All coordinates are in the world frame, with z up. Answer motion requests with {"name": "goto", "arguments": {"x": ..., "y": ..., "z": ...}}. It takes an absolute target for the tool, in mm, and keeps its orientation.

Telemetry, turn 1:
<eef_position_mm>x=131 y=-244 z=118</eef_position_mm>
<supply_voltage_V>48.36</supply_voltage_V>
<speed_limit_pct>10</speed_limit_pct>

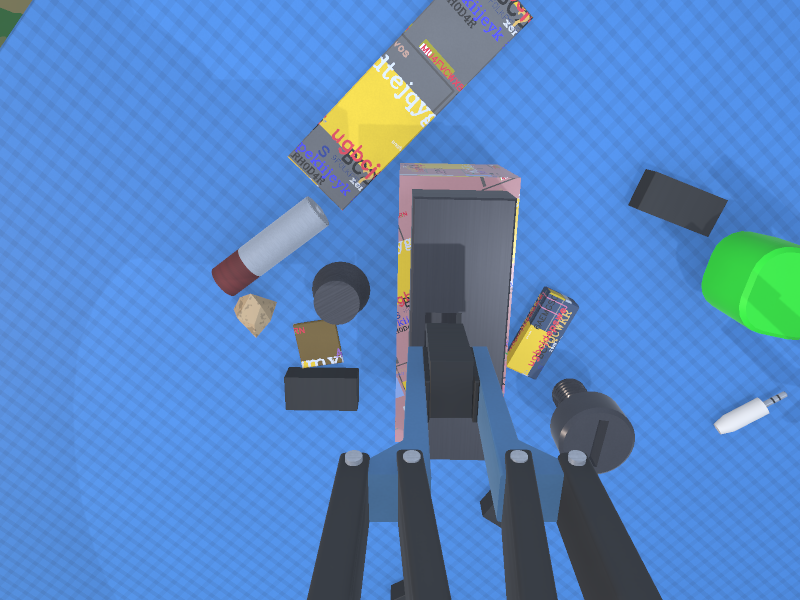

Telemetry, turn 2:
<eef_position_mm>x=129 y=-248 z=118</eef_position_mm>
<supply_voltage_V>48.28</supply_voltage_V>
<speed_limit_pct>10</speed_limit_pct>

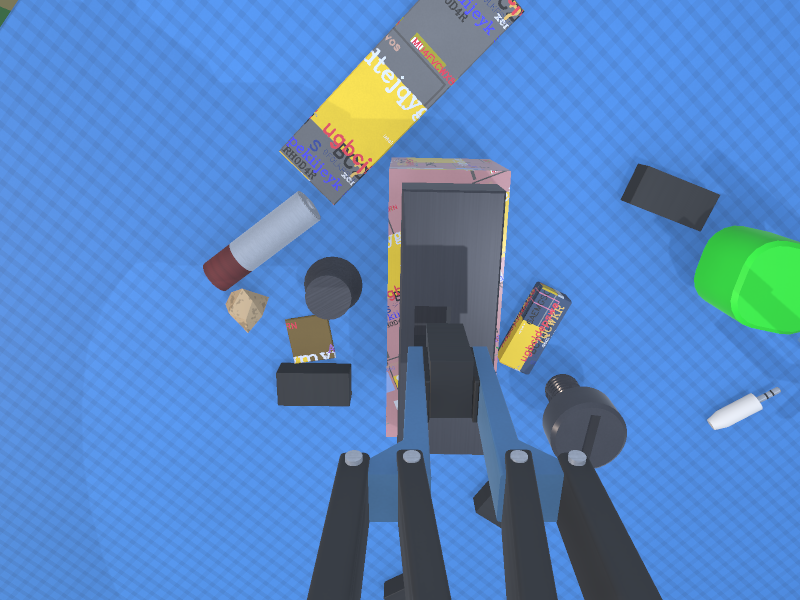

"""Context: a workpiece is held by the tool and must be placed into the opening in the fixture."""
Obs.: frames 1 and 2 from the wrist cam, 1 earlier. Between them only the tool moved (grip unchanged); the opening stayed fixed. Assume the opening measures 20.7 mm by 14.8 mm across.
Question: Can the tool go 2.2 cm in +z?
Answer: {"name": "goto", "arguments": {"x": 129, "y": -248, "z": 140}}
